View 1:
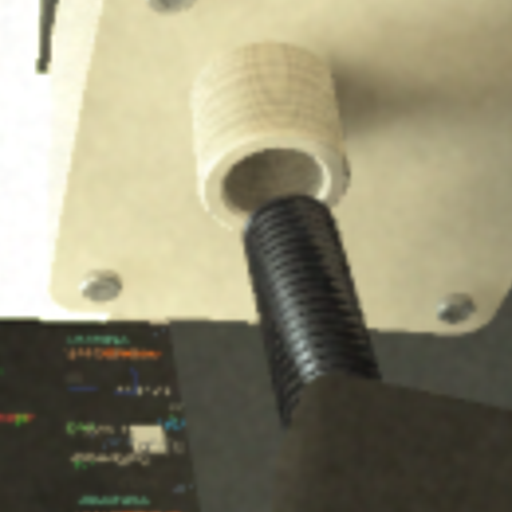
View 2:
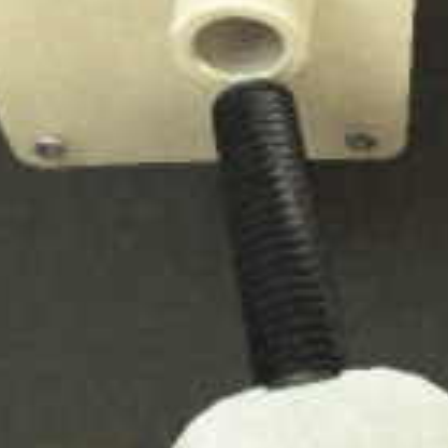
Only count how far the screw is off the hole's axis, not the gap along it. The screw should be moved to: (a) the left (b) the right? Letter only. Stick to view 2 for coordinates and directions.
a
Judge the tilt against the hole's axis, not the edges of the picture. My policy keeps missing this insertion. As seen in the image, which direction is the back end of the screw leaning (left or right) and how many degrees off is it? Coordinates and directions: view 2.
Right, 11 degrees
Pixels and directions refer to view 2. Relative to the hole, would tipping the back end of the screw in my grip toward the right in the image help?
No
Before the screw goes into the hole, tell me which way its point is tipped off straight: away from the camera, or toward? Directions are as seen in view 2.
Away
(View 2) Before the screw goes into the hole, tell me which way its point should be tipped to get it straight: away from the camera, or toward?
Toward
